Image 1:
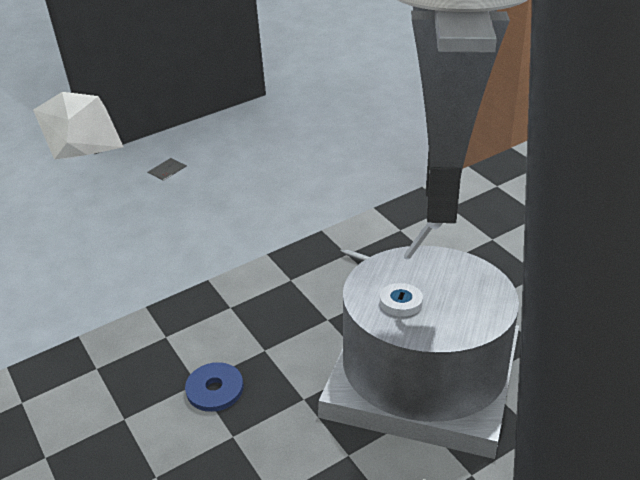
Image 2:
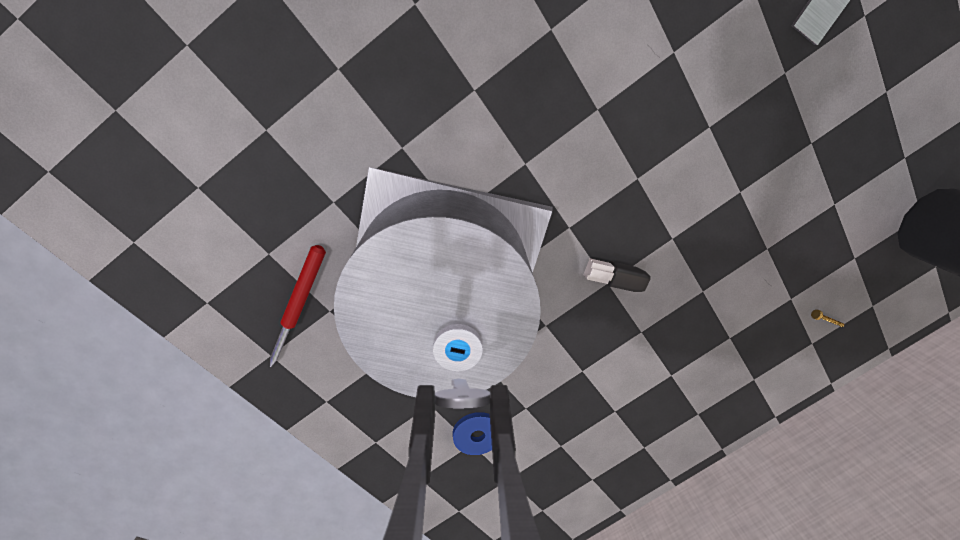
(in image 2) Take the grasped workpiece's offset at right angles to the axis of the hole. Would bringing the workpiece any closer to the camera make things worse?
Yes
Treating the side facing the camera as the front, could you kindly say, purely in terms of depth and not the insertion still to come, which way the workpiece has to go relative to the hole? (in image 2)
Toward the back
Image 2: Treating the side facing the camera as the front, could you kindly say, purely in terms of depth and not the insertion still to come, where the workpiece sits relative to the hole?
In front of it
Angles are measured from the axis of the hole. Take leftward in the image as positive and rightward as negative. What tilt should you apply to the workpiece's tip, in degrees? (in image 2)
-3.0°
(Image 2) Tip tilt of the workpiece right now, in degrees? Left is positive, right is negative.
+3.0°
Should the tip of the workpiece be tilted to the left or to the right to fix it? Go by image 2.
The tip should be tilted to the right.
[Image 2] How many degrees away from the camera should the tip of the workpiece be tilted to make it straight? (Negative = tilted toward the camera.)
-26.9°
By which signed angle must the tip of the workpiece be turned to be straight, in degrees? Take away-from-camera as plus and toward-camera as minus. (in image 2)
-26.9°
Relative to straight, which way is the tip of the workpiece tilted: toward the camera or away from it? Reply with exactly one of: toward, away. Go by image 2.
away
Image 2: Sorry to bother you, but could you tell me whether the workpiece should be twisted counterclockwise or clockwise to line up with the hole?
Clockwise
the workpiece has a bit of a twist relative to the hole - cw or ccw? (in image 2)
ccw
